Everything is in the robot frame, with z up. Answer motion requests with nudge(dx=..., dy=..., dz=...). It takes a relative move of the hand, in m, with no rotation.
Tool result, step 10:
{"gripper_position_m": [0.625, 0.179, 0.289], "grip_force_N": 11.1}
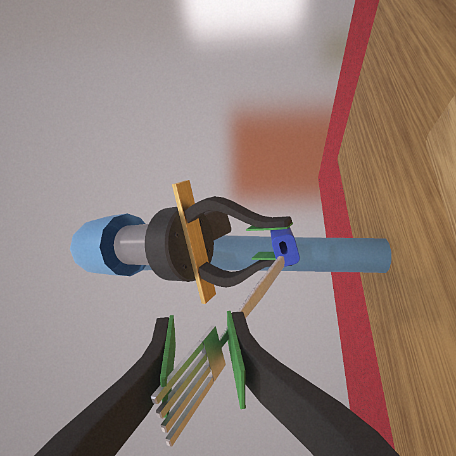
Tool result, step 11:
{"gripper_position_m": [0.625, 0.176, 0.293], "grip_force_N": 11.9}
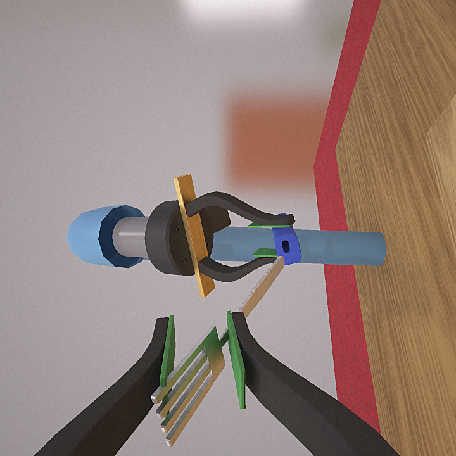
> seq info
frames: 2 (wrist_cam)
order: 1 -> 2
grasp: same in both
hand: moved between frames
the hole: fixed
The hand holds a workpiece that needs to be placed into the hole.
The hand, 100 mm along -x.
nudge(dx=-0.100, dy=0.000, dz=0.000)
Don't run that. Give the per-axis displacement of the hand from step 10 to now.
[0.000, -0.003, 0.004]
